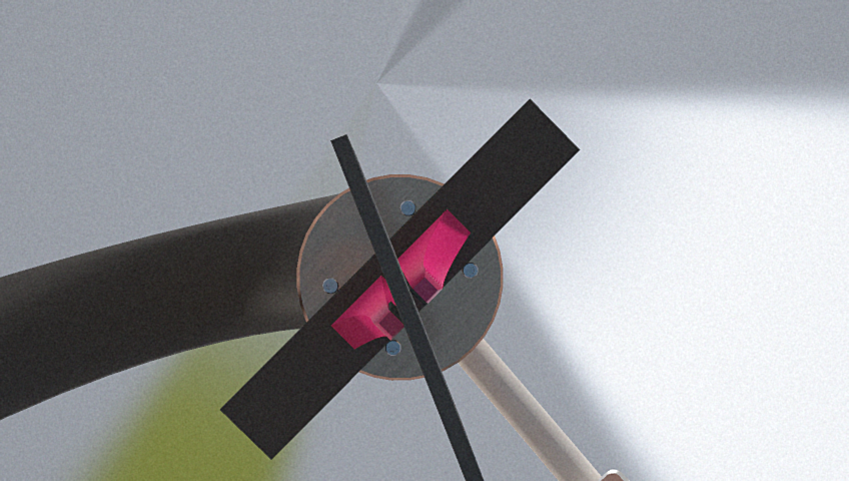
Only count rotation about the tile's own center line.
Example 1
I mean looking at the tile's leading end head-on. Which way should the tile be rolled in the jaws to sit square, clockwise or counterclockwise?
counterclockwise
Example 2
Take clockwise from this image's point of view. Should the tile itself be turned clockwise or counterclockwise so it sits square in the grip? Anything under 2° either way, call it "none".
counterclockwise
